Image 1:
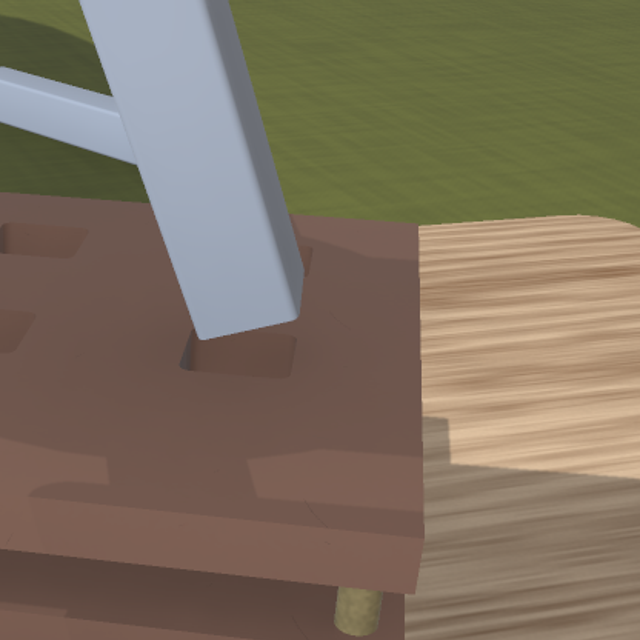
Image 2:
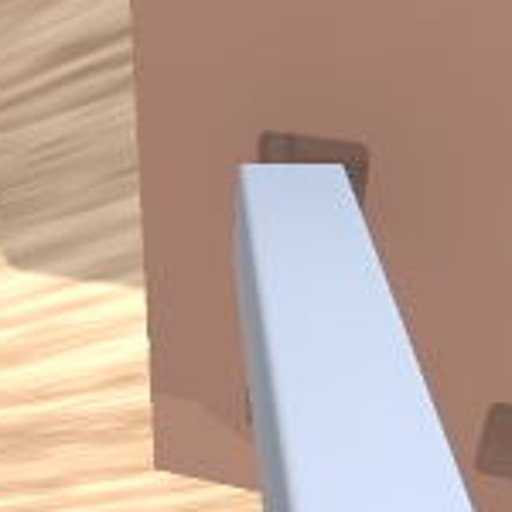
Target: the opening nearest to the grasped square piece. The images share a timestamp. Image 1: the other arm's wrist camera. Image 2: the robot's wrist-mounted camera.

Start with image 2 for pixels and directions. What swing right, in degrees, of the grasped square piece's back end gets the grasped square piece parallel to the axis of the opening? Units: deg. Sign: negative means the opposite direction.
-15

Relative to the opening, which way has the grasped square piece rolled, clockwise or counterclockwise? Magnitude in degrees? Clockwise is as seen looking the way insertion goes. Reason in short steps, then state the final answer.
Across its tip, its midline runs from [235, 215] to [340, 215]
Matched to the opening, that would run from [235, 215] to [340, 215]
So it's rolled about 0°
=> 0°

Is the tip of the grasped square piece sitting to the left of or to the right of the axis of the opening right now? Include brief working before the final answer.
Tip at [287, 215], opening at [309, 189]
Gap along the axis ≈ 6.9 mm
Pushed straight in, it lands at [300, 189]
Its miss has a component of 8.2 px left
Scale that way ≈ 7.59 px/mm
Offset = 8.2 / 7.59 = 1.1 mm
=> left

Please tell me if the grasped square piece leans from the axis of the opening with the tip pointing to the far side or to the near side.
far side
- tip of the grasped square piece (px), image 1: [251, 303]
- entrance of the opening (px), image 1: [239, 351]
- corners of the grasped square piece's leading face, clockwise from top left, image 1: [208, 288], [304, 266], [299, 319], [197, 341]
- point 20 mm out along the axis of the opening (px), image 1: [249, 202]
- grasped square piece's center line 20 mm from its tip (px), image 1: [206, 161]
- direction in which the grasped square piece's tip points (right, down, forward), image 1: [0.32, 0.72, 0.61]
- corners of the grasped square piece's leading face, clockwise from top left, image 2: [237, 163], [345, 163], [335, 265], [233, 265]
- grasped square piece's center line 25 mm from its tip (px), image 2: [308, 306]
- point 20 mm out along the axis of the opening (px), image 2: [270, 272]
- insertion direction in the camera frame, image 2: [0.32, -0.70, 0.64]
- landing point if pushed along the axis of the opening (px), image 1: [248, 352]

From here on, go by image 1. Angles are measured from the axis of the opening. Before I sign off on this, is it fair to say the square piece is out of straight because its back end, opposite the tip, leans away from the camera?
No

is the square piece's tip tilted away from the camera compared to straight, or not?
yes
